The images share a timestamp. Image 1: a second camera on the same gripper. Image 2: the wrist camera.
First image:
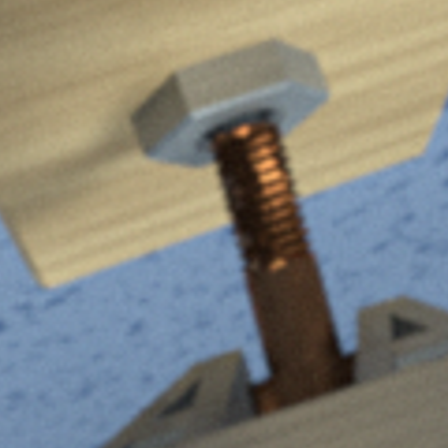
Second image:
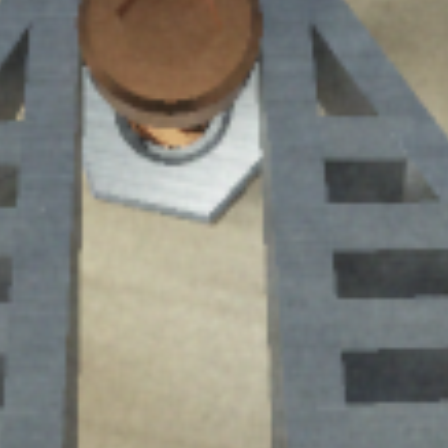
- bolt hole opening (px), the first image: (240, 129)
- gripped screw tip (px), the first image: (244, 134)
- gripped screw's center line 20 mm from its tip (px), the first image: (313, 390)
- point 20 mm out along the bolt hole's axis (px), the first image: (330, 376)
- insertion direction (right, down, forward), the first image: [-0.37, -0.85, 0.38]
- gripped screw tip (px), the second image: (170, 102)
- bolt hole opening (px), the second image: (173, 105)
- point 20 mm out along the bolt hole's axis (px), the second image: (139, 56)
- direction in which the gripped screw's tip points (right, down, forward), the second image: [0.02, 0.20, 0.98]
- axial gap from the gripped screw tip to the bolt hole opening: 0.4 mm
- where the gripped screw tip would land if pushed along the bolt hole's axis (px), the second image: (171, 103)
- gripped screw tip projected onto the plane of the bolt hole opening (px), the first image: (242, 129)
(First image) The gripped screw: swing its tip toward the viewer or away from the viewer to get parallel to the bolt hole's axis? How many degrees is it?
away, 3°
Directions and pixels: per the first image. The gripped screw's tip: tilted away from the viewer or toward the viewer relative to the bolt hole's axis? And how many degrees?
toward, 3°
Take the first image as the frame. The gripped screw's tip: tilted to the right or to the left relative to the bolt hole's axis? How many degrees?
right, 5°
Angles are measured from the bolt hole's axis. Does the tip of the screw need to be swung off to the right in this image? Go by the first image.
No.
